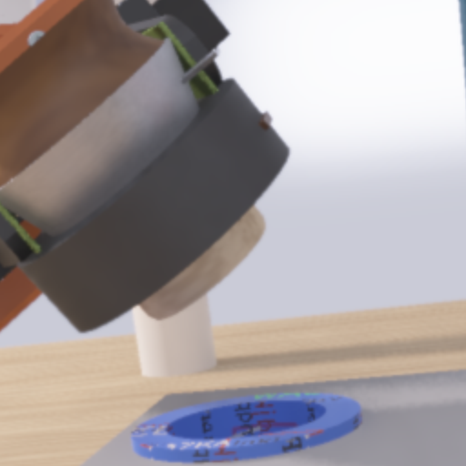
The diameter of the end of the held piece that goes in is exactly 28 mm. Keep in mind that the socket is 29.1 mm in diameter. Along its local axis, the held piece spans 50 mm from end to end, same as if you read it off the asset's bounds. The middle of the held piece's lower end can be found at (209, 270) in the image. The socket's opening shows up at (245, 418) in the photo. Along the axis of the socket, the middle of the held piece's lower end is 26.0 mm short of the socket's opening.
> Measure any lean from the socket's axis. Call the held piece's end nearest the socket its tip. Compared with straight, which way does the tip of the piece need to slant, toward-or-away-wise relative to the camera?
Toward the camera
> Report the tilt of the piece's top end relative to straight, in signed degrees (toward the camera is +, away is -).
+9°
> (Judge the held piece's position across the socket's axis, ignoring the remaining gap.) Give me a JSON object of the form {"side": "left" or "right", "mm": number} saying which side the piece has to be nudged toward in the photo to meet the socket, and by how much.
{"side": "right", "mm": 3.1}
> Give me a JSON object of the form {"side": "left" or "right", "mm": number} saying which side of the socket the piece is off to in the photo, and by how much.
{"side": "left", "mm": 3.1}
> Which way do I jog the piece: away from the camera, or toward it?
toward
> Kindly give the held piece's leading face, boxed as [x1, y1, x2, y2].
[154, 222, 265, 320]
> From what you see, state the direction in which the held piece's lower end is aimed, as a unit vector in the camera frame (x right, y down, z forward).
[0.63, 0.71, 0.32]
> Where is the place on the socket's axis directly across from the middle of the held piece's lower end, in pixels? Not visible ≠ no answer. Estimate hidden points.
(227, 274)
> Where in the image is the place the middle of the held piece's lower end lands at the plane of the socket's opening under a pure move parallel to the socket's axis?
(227, 408)
